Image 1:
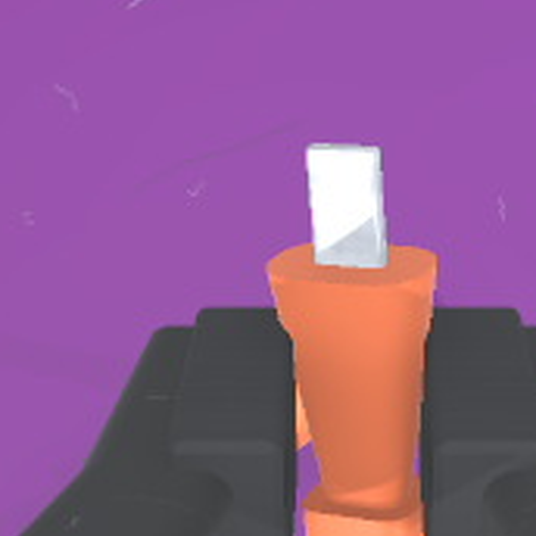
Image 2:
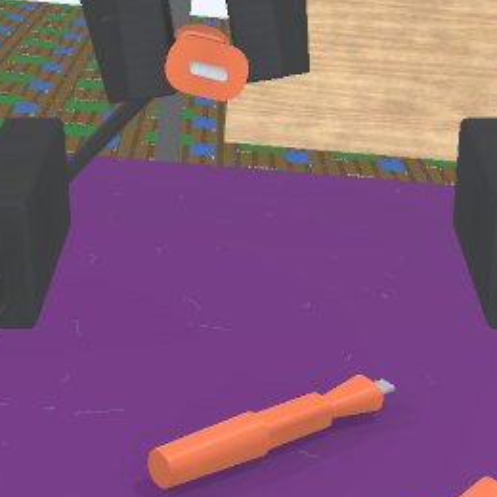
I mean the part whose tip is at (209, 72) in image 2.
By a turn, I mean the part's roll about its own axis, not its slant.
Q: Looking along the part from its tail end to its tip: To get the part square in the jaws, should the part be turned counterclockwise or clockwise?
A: Clockwise

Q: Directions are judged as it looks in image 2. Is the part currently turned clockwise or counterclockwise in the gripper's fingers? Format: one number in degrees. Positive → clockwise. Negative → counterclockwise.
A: 23

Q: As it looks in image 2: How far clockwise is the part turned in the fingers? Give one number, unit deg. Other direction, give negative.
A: 23

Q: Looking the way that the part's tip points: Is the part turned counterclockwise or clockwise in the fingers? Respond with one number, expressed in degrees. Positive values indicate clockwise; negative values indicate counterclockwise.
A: -23
